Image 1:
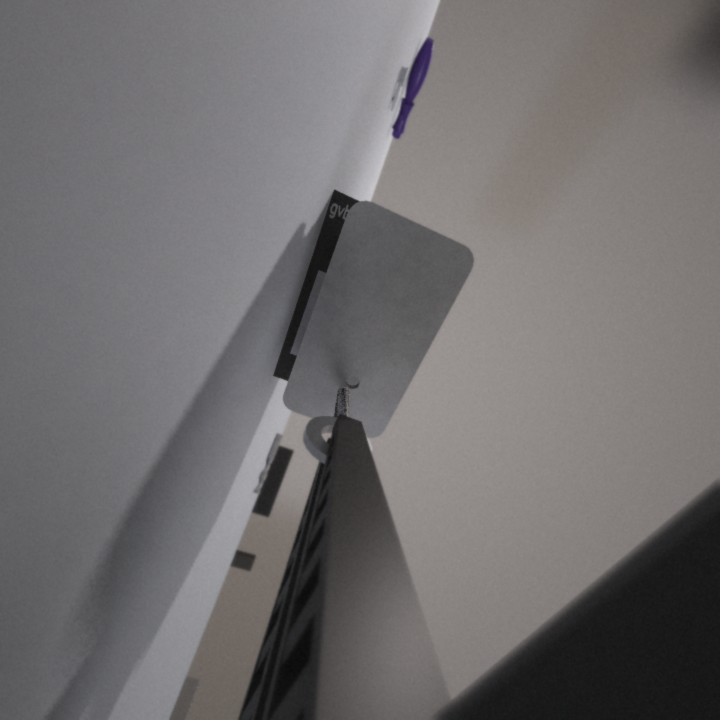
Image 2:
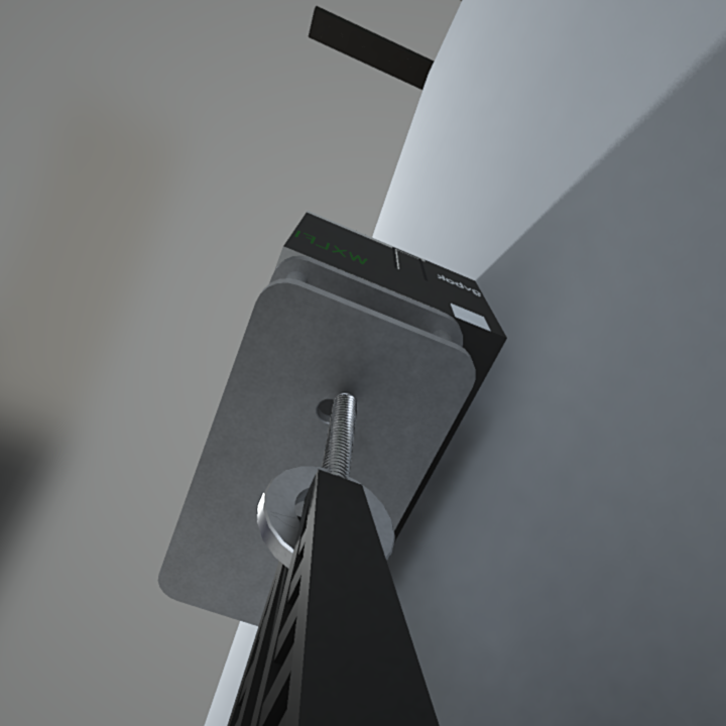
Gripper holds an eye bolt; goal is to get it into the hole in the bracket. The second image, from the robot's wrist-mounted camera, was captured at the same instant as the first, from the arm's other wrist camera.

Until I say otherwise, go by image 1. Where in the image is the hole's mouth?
(352, 383)

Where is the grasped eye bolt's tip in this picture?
(343, 392)

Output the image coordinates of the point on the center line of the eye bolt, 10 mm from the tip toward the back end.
(342, 403)

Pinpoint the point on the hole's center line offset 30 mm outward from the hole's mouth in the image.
(347, 428)

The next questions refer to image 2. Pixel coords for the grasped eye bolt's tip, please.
(345, 403)

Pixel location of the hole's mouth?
(329, 411)

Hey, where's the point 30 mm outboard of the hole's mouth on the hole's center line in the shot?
(315, 500)

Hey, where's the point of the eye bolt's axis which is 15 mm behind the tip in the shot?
(339, 447)

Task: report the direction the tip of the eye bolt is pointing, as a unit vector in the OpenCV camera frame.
[0.05, -0.46, 0.89]

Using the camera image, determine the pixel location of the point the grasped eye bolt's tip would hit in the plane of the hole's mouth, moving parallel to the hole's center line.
(346, 398)

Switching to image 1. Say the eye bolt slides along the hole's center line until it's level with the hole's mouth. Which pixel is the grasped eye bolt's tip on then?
(344, 389)

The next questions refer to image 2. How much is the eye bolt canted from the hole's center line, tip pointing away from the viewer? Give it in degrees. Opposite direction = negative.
-4

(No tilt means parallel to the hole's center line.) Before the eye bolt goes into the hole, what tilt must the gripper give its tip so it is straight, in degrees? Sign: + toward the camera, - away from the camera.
-4°

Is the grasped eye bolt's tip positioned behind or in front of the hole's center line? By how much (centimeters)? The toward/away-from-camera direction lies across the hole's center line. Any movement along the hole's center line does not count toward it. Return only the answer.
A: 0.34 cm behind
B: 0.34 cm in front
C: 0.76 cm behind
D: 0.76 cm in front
B

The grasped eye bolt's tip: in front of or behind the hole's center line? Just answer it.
In front

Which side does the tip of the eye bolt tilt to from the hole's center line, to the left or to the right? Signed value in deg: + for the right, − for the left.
1
